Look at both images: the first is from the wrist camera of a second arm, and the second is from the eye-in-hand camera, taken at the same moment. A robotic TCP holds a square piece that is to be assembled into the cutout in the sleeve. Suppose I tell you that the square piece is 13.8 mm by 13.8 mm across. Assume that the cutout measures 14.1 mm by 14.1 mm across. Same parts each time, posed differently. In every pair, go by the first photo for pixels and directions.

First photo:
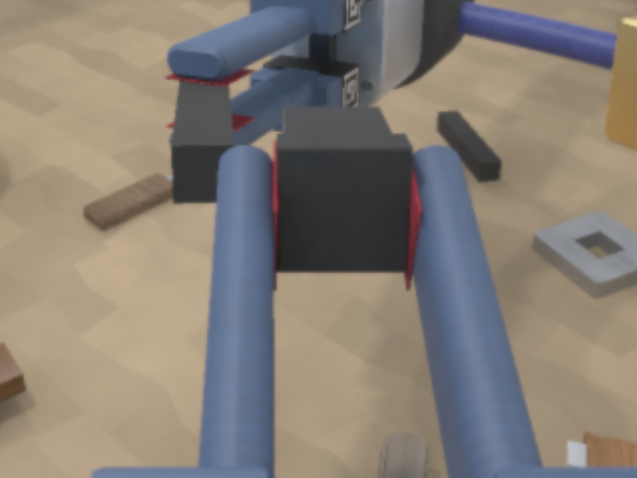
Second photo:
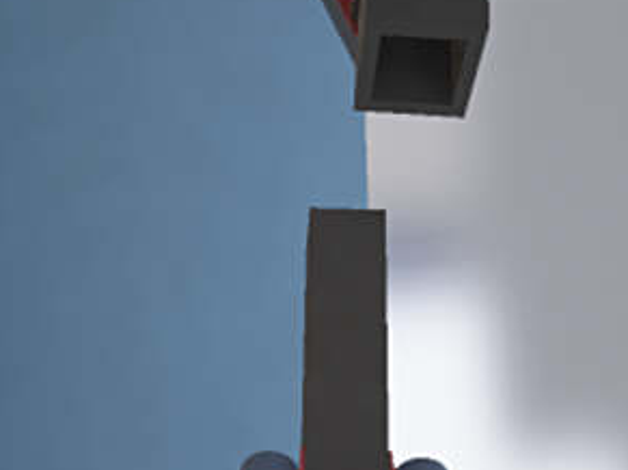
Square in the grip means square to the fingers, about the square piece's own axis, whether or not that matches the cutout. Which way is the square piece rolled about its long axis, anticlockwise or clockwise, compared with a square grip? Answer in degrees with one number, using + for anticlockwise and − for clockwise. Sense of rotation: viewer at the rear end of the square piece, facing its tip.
0.0

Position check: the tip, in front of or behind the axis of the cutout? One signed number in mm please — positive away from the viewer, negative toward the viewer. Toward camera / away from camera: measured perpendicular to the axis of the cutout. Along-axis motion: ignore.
9.6

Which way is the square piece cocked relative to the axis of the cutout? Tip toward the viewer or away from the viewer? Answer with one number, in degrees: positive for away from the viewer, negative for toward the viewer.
2.8

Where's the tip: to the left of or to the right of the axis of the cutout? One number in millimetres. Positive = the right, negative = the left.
-27.2
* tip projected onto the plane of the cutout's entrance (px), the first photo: (198, 194)
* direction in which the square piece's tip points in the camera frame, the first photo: [0.06, 0.29, -0.95]

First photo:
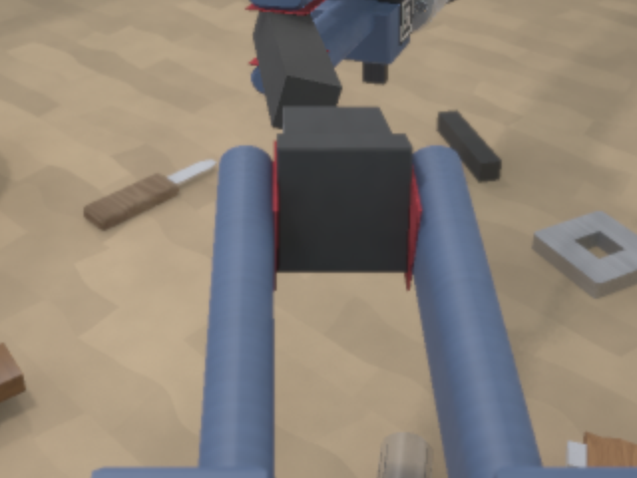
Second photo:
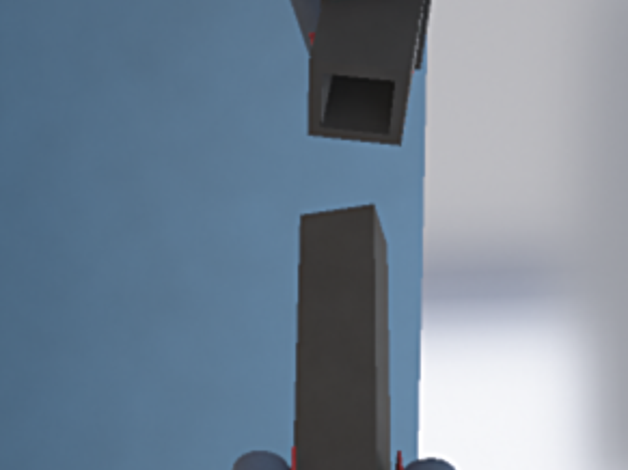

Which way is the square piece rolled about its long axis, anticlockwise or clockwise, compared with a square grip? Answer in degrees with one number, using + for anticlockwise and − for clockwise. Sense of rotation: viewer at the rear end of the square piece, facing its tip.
17.2

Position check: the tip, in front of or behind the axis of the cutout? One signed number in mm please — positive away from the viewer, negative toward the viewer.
-2.8

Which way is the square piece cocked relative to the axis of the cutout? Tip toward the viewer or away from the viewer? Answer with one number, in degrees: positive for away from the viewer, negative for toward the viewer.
9.4

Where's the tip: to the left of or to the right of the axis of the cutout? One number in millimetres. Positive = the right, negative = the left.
-3.1
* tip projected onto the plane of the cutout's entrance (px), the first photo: (313, 142)
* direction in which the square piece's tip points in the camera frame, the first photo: [0.08, 0.39, -0.92]

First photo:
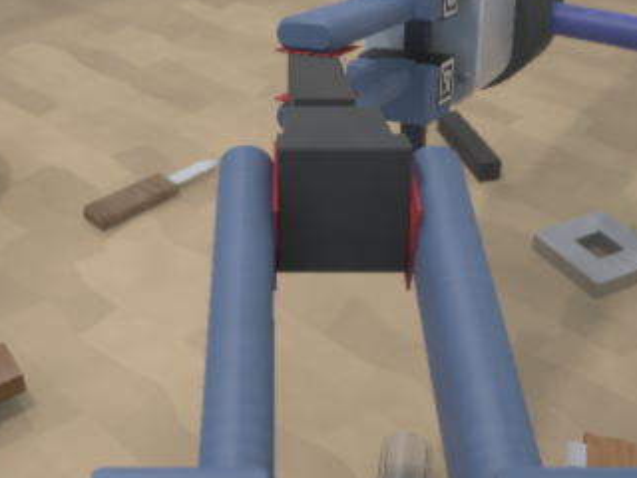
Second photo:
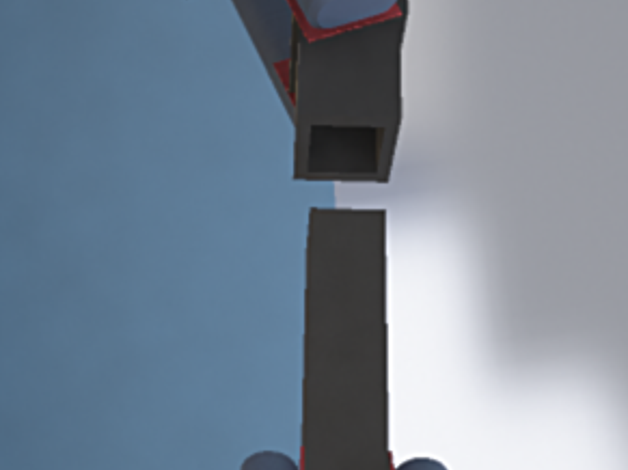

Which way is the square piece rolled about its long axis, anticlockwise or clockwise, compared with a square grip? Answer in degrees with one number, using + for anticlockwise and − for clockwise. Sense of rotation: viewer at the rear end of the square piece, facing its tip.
0.0

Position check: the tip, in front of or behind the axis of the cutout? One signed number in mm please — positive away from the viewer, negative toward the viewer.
0.0

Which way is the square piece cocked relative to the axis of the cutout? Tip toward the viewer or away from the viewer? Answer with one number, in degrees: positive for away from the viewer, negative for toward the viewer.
0.0

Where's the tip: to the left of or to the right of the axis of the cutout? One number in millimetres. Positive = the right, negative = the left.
0.0
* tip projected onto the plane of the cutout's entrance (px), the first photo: (330, 152)
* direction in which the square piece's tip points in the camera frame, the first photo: [0.00, 0.24, -0.97]

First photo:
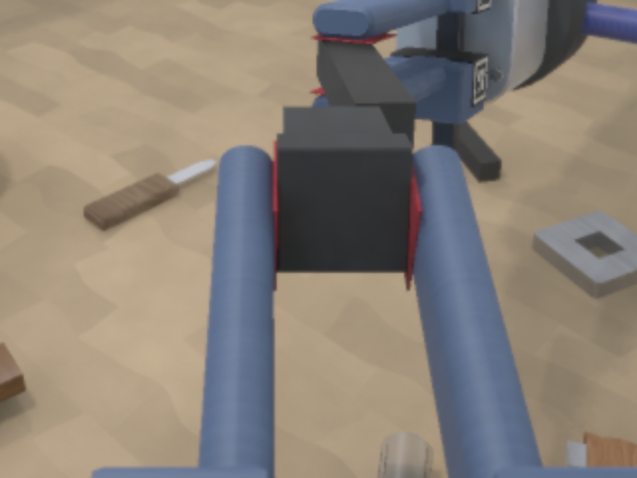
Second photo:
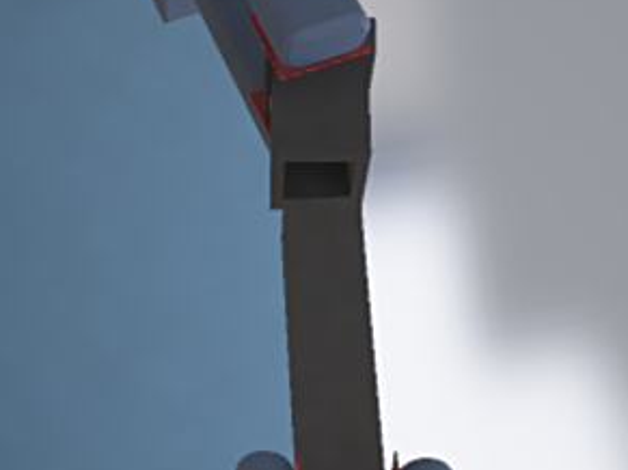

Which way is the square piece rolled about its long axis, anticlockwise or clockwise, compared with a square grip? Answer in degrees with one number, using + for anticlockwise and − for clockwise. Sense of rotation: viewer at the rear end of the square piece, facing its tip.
-0.2

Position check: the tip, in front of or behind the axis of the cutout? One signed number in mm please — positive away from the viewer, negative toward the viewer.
5.2

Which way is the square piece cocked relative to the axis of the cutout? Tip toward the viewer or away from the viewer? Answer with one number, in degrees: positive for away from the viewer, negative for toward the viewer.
4.8

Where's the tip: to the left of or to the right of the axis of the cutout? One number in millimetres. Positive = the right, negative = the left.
12.5
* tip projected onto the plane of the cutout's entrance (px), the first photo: (395, 155)
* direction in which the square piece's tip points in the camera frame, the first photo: [0.07, 0.31, -0.95]

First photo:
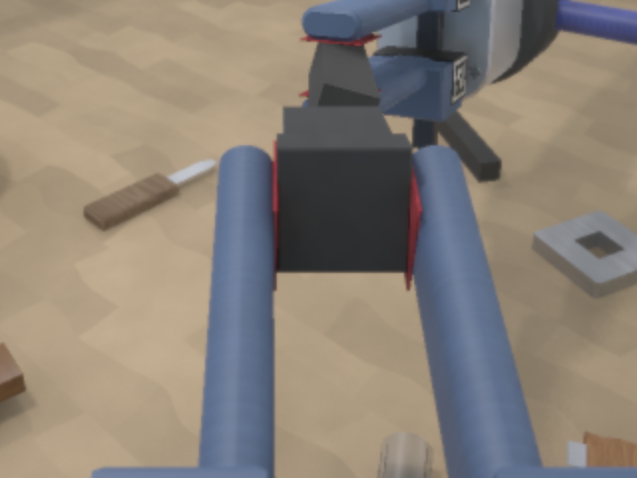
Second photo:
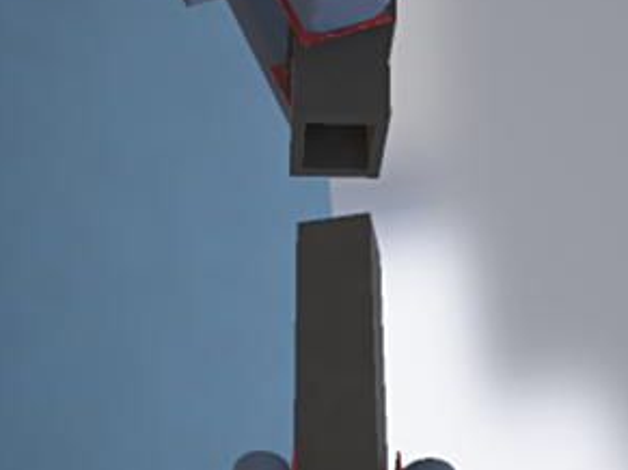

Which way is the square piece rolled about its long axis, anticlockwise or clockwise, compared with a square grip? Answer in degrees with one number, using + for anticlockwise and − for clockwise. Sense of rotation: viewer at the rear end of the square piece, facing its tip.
15.1

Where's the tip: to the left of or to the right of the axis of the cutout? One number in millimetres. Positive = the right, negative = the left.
5.0
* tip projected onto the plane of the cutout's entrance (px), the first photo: (355, 152)
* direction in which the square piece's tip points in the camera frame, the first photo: [-0.05, 0.25, -0.97]
